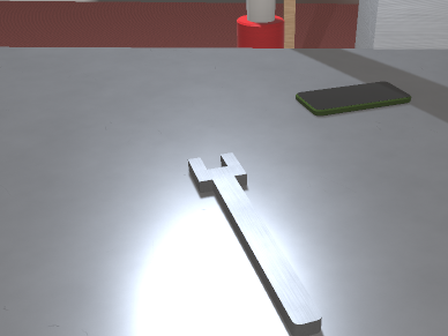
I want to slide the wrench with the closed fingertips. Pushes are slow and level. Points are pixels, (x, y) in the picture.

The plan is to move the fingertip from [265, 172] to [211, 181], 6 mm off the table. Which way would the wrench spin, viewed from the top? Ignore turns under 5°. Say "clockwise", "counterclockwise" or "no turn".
counterclockwise
